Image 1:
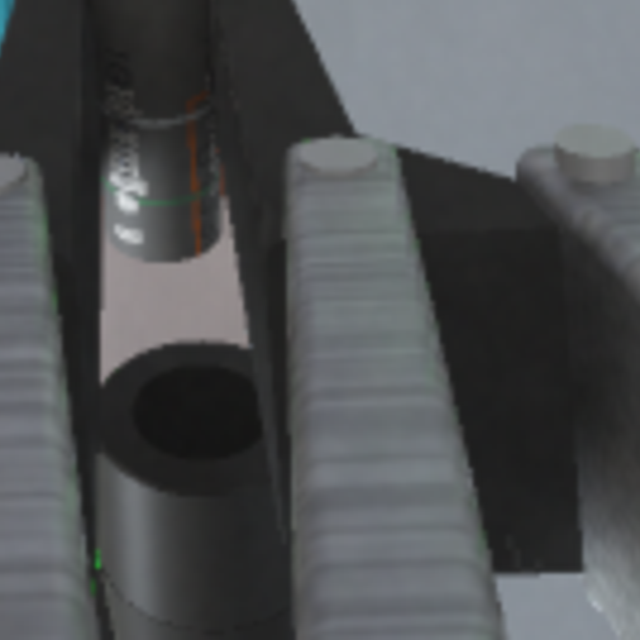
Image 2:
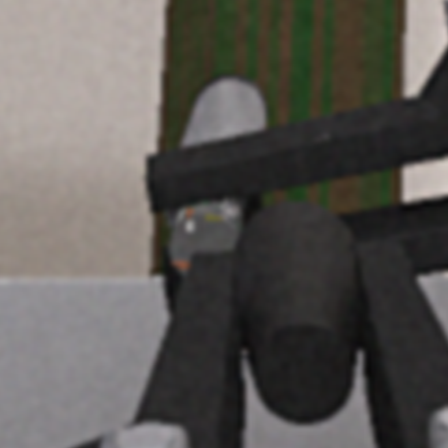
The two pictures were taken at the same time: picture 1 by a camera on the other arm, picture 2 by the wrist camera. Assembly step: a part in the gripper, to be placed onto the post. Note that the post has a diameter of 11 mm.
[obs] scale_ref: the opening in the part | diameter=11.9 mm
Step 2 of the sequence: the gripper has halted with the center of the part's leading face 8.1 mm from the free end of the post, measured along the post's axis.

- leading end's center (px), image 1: (201, 410)
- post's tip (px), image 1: (164, 228)
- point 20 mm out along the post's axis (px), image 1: (175, 426)
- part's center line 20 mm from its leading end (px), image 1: (213, 625)
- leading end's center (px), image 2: (295, 264)
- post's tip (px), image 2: (204, 248)
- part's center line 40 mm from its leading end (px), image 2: (303, 368)
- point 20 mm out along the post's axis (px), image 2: (197, 290)
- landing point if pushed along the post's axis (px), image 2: (294, 248)
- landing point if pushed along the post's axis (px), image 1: (196, 321)
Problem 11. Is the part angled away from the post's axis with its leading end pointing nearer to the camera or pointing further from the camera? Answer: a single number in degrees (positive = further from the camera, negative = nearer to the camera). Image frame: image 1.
0.0
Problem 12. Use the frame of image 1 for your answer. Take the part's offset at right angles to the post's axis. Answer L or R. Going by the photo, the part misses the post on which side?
R
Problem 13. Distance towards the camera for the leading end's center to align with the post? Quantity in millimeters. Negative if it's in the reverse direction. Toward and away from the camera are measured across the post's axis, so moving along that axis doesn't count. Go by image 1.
-13.9
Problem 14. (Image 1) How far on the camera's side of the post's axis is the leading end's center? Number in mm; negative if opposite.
13.9
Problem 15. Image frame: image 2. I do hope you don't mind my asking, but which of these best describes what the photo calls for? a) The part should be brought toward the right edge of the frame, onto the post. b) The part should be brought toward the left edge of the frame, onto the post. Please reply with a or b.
b
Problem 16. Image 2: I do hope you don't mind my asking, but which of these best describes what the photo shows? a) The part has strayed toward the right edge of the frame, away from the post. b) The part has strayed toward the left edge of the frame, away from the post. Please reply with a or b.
a
